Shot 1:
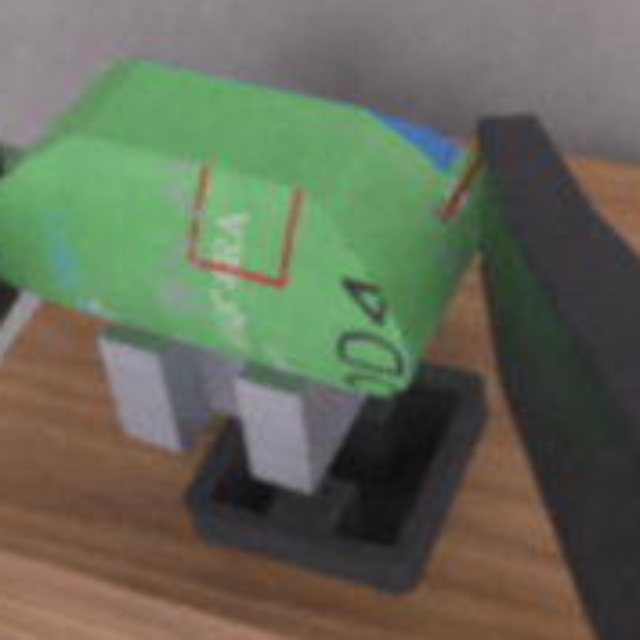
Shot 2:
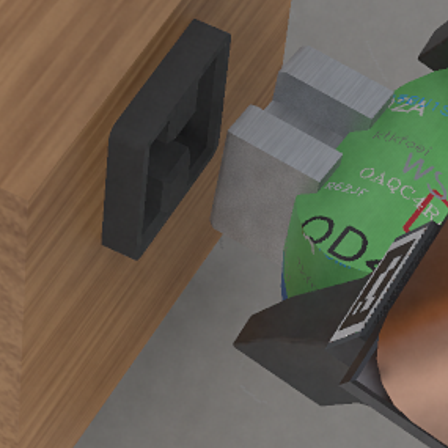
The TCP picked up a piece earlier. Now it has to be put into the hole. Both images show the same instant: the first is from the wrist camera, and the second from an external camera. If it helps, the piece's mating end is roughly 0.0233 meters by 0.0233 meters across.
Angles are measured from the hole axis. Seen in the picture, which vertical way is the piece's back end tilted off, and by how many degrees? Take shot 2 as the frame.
Down, 5°
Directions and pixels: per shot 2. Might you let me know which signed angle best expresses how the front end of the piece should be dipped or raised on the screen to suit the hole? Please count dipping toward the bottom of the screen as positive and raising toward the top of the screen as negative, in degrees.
+5°
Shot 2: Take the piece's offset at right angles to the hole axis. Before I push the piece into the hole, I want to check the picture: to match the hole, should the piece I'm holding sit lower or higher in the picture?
lower
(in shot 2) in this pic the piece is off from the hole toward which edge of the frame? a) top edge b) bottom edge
a
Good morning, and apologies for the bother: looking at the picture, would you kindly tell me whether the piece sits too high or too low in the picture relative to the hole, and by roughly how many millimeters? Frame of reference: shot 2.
Too high, by 7 mm
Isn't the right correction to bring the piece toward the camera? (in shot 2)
Yes
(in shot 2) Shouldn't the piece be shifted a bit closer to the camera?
Yes
